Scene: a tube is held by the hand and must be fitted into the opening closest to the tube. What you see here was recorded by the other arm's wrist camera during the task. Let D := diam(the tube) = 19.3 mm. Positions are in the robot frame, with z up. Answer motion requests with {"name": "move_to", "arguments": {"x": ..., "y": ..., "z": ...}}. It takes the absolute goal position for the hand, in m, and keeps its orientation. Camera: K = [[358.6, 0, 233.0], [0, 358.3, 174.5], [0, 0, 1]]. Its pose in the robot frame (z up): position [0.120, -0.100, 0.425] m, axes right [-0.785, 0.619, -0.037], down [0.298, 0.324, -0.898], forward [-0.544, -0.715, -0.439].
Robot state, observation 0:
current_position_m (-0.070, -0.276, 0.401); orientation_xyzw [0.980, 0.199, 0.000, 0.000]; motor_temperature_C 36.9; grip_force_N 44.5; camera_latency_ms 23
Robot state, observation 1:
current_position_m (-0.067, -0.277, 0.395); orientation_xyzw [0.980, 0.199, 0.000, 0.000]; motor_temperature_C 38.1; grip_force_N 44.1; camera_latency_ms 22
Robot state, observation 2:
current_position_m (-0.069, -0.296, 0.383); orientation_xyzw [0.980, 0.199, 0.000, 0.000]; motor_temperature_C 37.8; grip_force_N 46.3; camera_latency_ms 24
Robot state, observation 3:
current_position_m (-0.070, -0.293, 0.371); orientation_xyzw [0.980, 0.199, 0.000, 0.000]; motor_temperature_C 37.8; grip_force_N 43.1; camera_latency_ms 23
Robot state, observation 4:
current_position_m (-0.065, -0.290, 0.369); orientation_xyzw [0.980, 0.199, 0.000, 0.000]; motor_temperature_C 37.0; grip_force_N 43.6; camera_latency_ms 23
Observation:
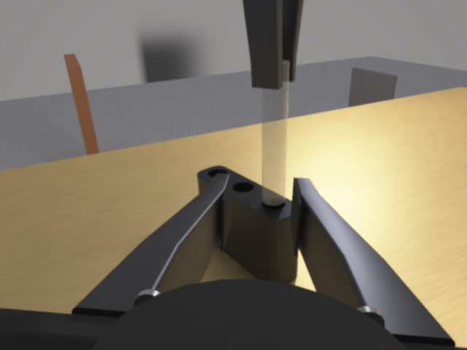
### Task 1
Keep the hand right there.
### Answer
{"name": "move_to", "arguments": {"x": -0.065, "y": -0.290, "z": 0.369}}

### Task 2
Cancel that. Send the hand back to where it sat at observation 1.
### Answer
{"name": "move_to", "arguments": {"x": -0.067, "y": -0.277, "z": 0.395}}
